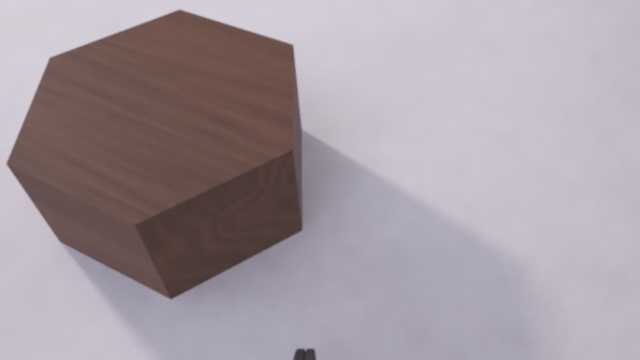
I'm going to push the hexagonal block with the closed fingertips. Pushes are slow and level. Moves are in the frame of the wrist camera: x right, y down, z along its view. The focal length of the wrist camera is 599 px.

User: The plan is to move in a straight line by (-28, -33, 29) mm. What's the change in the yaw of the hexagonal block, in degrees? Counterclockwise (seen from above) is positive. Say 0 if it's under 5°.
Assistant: 0
